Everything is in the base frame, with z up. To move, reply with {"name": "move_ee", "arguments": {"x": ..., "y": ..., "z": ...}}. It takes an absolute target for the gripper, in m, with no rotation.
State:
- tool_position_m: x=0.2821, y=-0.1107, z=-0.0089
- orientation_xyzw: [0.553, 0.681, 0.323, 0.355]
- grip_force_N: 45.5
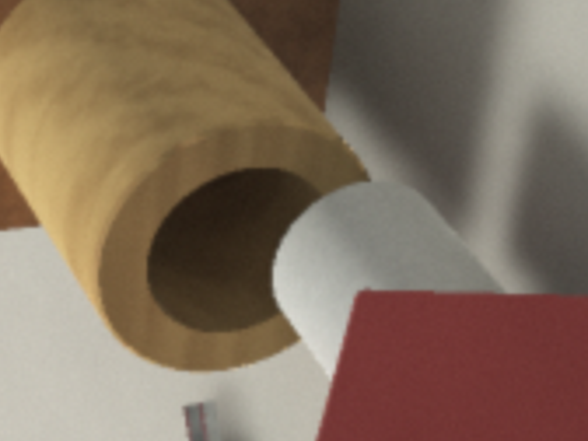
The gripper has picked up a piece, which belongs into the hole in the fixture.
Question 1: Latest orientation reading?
[0.553, 0.681, 0.323, 0.355]
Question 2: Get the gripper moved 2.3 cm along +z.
{"name": "move_ee", "arguments": {"x": 0.2821, "y": -0.1107, "z": 0.0141}}
